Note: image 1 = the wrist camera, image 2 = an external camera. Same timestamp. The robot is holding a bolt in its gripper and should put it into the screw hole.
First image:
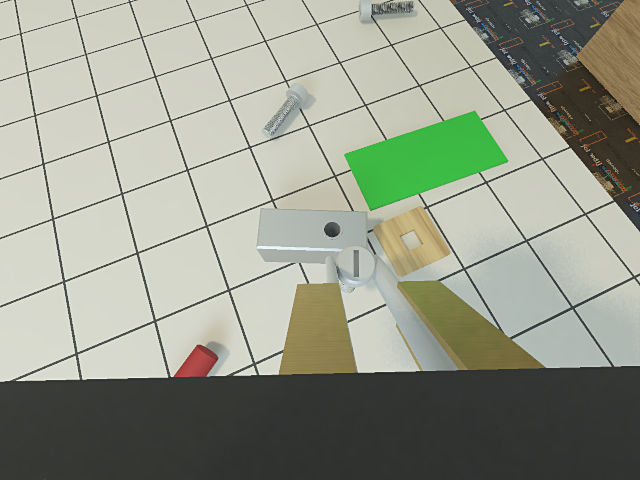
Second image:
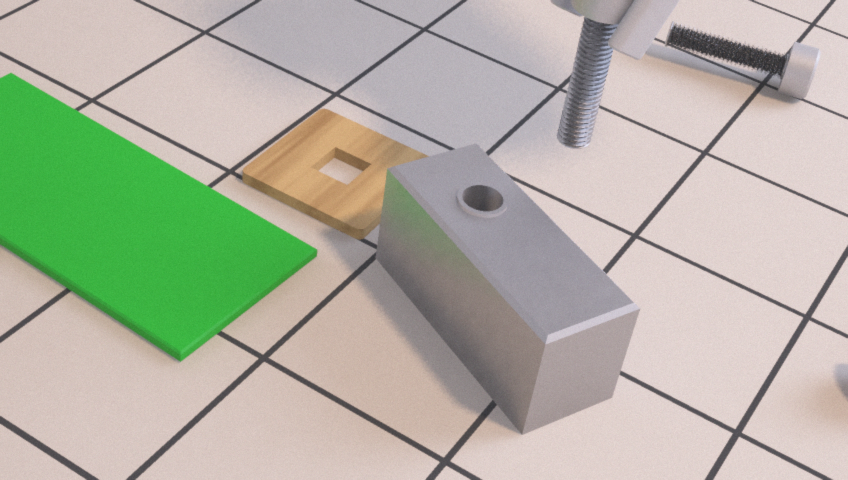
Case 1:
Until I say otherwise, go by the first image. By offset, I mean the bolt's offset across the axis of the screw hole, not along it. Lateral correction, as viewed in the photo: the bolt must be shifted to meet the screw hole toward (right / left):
Left

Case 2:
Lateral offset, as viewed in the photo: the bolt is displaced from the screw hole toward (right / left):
Right

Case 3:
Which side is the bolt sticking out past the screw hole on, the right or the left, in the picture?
right

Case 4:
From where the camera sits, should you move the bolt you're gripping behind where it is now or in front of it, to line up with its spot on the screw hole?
Behind

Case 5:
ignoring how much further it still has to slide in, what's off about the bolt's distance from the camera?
it's too close
